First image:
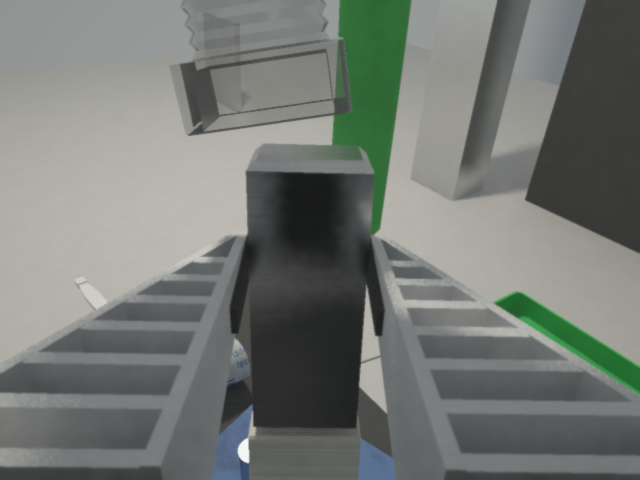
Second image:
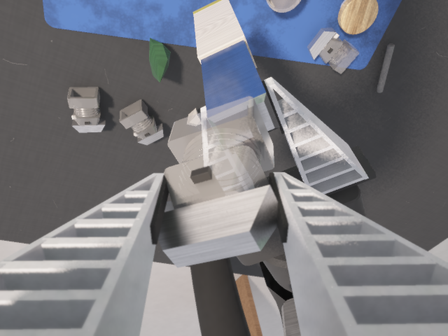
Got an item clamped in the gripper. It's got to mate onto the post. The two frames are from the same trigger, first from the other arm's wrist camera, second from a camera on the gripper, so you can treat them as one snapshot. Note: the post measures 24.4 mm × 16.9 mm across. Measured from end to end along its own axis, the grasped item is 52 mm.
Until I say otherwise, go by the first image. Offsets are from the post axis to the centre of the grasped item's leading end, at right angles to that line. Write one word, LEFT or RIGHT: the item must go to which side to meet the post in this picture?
RIGHT
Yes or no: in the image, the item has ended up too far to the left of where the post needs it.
Yes
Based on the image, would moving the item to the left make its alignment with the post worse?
Yes
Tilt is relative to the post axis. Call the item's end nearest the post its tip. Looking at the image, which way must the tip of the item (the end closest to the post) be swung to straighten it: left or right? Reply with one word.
left
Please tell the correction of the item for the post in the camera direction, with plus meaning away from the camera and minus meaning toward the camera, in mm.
-4.2 mm
